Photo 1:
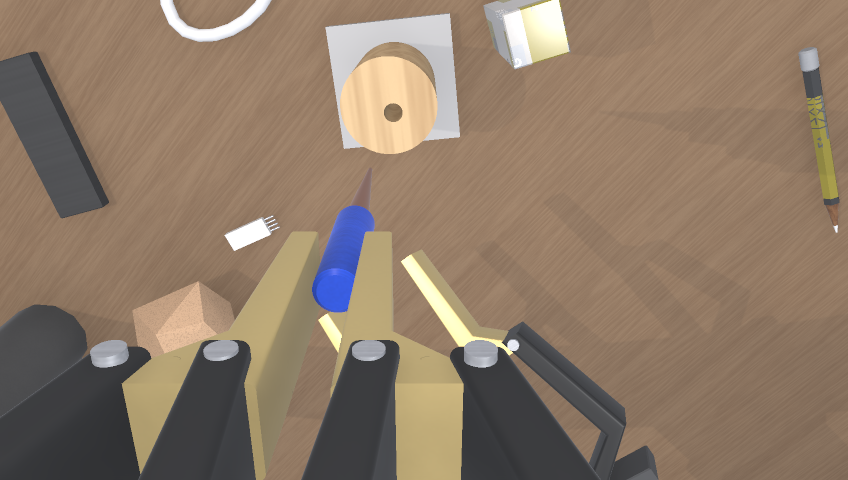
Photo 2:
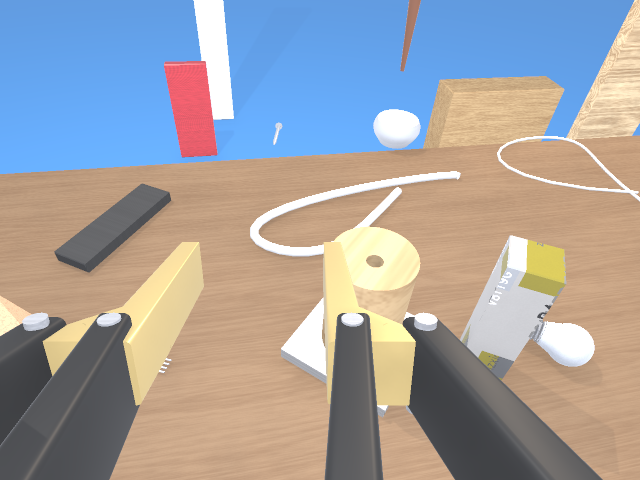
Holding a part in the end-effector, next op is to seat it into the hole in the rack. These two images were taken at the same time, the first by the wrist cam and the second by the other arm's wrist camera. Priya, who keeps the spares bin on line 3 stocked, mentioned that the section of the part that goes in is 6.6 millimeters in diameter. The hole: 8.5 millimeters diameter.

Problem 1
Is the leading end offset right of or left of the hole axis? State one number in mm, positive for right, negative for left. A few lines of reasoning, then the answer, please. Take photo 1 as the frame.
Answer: Leading end at (370, 169), hole at (393, 112)
Gap along the axis ≈ 88.7 mm
Pushed straight in, it lands at (385, 114)
Its miss has a component of 7.9 px left
Scale that way ≈ 2.24 px/mm
Offset = 7.9 / 2.24 = 3.5 mm
=> -3.5
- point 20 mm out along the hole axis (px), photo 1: (391, 122)
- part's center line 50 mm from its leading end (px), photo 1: (355, 224)
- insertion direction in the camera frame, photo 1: [0.00, -0.38, 0.93]
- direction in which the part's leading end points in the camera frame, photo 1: [0.00, -0.38, 0.93]
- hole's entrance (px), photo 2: (375, 261)
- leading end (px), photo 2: (402, 70)
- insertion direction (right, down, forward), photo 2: [-0.05, 0.73, 0.69]
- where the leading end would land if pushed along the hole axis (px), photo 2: (367, 258)
